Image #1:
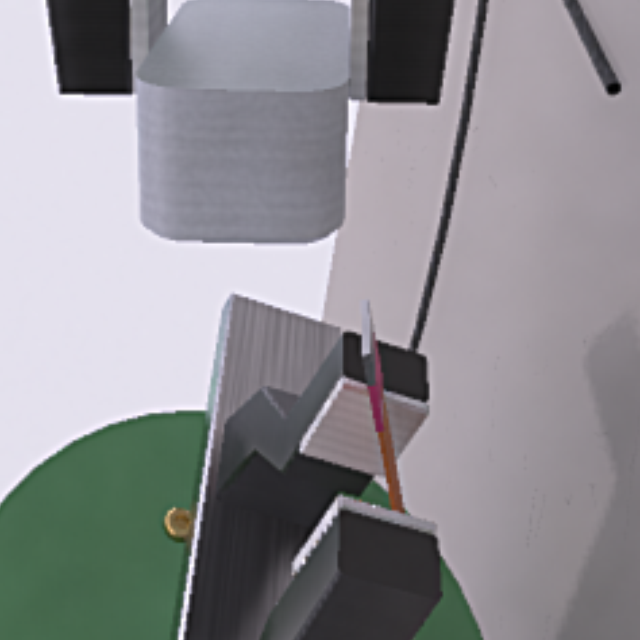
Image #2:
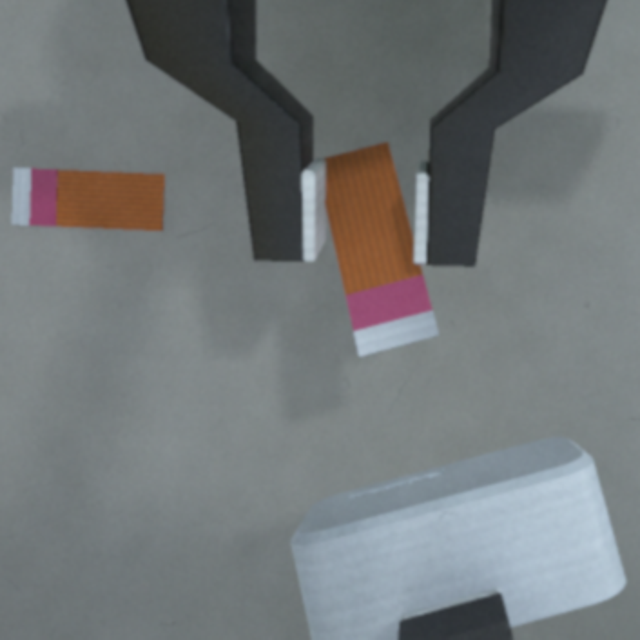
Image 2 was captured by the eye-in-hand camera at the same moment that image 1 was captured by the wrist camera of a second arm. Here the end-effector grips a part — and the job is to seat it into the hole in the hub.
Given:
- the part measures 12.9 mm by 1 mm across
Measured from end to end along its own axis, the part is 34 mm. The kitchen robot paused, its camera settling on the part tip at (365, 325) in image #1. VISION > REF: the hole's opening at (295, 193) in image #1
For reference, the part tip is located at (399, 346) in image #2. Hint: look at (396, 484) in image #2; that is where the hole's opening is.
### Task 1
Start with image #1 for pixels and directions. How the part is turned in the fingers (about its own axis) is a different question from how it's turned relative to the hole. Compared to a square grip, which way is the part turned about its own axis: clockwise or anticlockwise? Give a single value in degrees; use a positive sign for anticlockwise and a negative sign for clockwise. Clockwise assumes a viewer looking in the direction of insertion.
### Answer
-3

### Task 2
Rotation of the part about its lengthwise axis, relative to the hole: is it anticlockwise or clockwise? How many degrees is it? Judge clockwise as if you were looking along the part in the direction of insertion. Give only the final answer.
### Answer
0 degrees

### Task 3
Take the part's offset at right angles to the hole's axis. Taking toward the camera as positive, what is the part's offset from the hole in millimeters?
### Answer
-4.6 mm

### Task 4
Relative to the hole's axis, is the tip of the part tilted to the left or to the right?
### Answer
left

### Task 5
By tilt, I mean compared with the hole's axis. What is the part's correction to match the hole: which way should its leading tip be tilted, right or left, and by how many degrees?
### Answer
Right, 11 degrees
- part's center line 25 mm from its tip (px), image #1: (397, 505)
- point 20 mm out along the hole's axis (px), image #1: (292, 357)
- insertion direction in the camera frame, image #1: [0.03, -0.96, -0.26]
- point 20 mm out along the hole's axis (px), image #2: (363, 345)
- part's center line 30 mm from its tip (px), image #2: (357, 174)
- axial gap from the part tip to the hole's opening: 18.4 mm
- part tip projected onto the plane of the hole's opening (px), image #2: (428, 464)
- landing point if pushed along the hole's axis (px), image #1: (370, 179)
